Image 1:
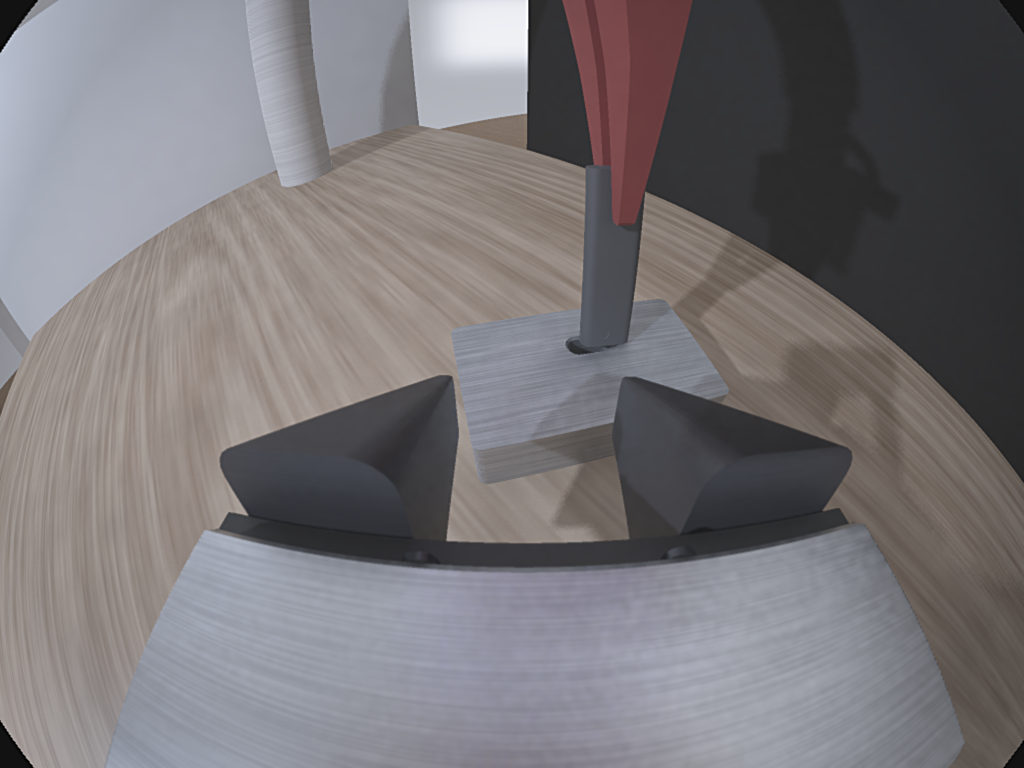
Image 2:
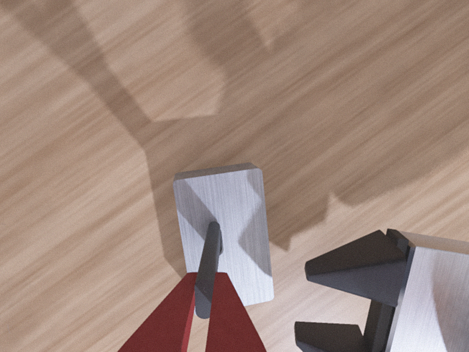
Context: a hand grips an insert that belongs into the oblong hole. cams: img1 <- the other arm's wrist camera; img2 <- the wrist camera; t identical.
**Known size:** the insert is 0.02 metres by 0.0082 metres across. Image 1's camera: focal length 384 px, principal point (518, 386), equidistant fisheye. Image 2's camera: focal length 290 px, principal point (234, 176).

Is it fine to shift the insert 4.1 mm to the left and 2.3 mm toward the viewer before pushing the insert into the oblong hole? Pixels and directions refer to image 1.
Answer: Not yet. Swing the insert's back end 5° to the right and 8° toward the viewer, pivoting on its tip. Twist it 6° anticlockwise, as seen from its back end. Then make that move, and push it straight in.
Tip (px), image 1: (603, 339)
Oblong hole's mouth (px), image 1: (592, 343)
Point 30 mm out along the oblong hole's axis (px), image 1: (604, 280)
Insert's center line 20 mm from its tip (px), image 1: (608, 294)
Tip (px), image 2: (214, 235)
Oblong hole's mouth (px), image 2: (214, 241)
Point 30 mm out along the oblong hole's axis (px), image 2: (220, 263)
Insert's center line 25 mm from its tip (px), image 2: (211, 253)
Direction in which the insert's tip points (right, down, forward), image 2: [0.00, -0.22, 0.97]
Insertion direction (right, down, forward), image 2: [-0.16, -0.20, 0.97]
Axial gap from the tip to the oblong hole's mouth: 1.0 mm
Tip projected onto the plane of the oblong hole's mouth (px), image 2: (214, 234)
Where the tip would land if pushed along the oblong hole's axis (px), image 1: (603, 341)
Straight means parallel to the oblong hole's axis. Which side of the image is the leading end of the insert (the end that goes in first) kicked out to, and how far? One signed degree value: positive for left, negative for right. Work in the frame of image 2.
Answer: -10°
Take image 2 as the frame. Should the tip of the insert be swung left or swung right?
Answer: It should be swung left.
